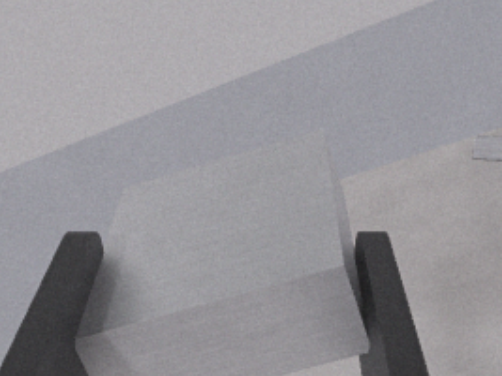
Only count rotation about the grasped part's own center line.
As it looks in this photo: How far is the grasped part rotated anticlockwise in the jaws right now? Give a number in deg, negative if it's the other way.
18
